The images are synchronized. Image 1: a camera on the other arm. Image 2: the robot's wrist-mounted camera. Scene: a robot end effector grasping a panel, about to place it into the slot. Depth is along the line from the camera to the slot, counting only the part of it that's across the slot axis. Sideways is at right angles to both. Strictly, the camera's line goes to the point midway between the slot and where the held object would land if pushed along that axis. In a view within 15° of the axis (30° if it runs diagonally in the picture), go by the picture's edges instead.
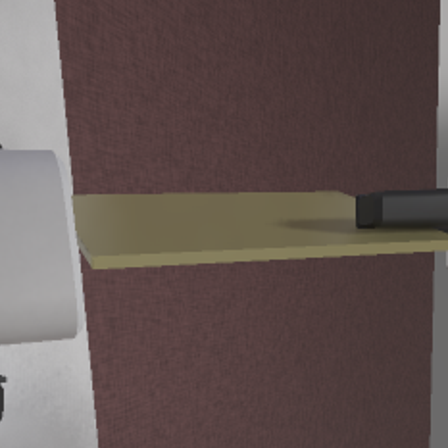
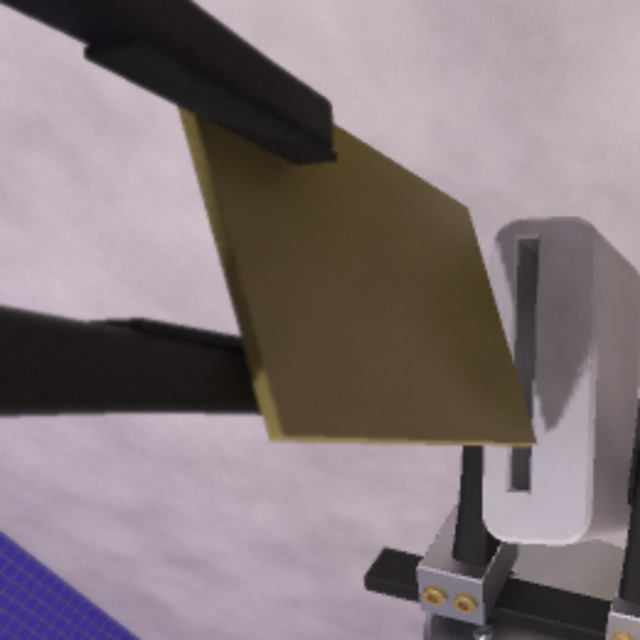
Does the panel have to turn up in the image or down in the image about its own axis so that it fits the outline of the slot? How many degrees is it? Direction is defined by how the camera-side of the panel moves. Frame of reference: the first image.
18 degrees up
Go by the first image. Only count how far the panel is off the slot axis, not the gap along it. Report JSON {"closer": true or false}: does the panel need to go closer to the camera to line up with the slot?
{"closer": true}
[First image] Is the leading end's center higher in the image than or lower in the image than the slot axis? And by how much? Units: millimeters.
2 mm higher
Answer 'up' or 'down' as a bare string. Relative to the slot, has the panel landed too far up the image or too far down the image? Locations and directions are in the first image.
up
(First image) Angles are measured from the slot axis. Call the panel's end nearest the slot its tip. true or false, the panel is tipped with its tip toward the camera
false
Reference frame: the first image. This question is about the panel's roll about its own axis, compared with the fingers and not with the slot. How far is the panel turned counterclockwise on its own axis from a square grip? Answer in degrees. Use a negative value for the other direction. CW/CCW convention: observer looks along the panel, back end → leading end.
+17
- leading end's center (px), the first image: (68,226)
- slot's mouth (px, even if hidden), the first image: (39,239)
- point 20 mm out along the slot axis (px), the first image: (151,236)
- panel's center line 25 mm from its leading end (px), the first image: (197,222)
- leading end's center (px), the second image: (498,326)
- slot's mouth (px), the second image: (522,363)
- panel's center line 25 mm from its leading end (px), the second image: (432,303)
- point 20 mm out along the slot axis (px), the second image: (477,346)
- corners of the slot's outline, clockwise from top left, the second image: (517,238), (536,237), (528,489), (508,489)
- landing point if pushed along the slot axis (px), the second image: (511,332)
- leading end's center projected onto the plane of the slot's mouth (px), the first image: (33,227)
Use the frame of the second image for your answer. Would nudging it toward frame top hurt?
Yes
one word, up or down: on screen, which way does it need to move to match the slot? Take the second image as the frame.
down
